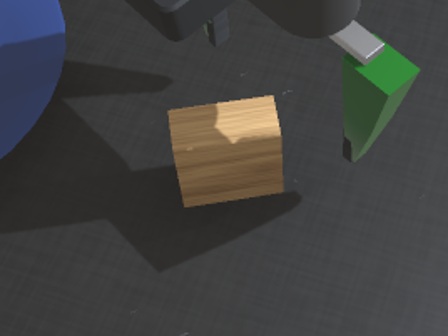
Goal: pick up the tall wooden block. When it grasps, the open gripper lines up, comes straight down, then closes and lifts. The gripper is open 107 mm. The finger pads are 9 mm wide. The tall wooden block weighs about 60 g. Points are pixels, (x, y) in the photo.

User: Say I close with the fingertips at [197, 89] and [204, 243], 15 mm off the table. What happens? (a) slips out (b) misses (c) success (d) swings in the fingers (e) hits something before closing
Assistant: c
